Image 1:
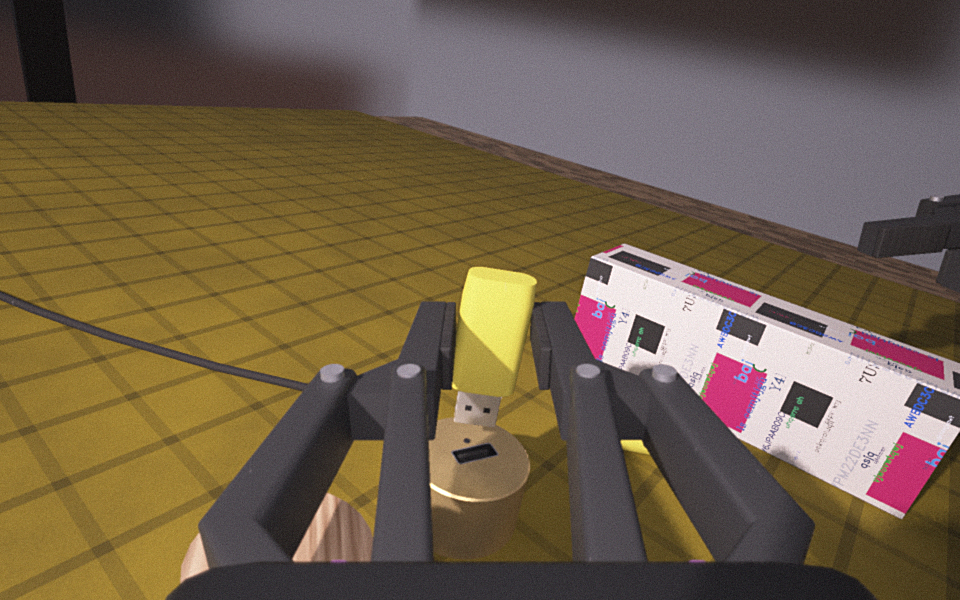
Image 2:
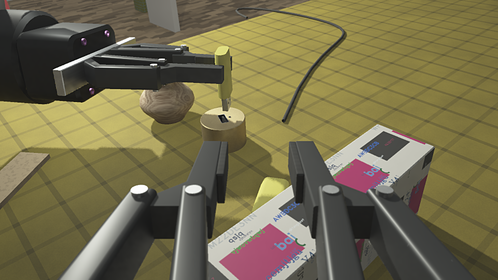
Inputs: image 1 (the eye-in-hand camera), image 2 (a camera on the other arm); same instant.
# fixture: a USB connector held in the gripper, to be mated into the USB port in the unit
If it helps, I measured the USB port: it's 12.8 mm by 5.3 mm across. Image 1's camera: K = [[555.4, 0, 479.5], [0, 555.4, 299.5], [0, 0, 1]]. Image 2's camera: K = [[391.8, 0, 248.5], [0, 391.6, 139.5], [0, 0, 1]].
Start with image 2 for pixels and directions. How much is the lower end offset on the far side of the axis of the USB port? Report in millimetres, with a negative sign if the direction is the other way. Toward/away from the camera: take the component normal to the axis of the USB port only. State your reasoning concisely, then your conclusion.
Image 2: lower end at (226, 107), USB port at (223, 118)
Image 1: lower end at (474, 420), USB port at (475, 453)
Let g be the gap along the axis, d the offset away from image 2's camera, and s the offset to the right in image 2
s ≈ 3.7 mm
In image 2 it looks 8.2 mm out along the axis: 0.86 g + 0.5 d = 8.2
In image 1 it looks -2.0 mm across the axis (right is positive): -0.93 d - 0.36 s = -2.0
Solving: g = 9.1 mm, d = 0.7 mm
Answer: +0.7
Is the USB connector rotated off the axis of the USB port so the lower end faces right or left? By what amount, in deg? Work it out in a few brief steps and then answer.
Lower end at (226, 107)
30 mm back along its center line: (223, 71)
If it were straight, that would be at (223, 71)
The difference has a component of 0.0 px left
At about 1.37 px/mm, that's 0.0 / 1.37 = 0.0 mm
Its rear end leans asin(0.0 / 30) = 0° that way
Answer: 0°
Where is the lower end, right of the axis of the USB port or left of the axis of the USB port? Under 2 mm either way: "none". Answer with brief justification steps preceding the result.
Lower end at (226, 107), USB port at (223, 118)
Gap along the axis ≈ 9.0 mm
Pushed straight in, it lands at (227, 117)
Its miss has a component of 4.8 px right
Scale that way ≈ 1.27 px/mm
Offset = 4.8 / 1.27 = 3.8 mm
Answer: Right
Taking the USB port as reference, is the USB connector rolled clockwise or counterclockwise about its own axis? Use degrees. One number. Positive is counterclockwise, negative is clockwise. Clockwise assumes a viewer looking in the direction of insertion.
-28
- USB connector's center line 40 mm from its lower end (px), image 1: (498, 297)
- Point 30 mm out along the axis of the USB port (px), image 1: (492, 367)
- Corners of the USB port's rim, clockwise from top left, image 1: (451, 451), (489, 443), (498, 454), (459, 463)
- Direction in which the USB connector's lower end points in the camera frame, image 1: [-0.16, 0.89, 0.42]
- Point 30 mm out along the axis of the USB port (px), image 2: (219, 83)
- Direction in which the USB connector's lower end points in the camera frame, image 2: [0.05, 0.83, 0.56]
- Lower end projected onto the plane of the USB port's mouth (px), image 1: (469, 444)
